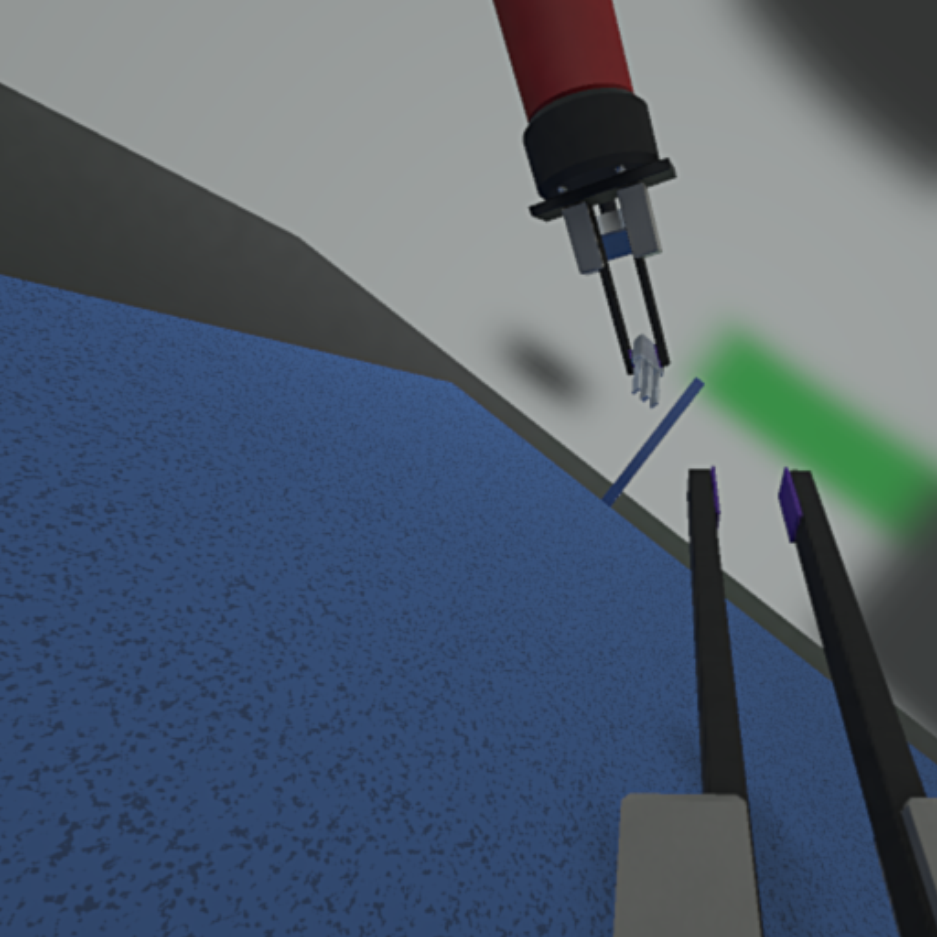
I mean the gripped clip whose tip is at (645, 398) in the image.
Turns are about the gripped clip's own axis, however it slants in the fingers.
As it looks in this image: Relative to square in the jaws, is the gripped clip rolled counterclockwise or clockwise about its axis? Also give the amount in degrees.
counterclockwise, 26.8°
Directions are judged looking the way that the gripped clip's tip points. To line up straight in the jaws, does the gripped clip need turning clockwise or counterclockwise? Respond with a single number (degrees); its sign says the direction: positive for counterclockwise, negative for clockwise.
26.8
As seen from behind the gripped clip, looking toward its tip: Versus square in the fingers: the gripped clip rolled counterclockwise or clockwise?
clockwise
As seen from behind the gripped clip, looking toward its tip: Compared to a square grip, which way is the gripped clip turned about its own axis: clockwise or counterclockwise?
clockwise
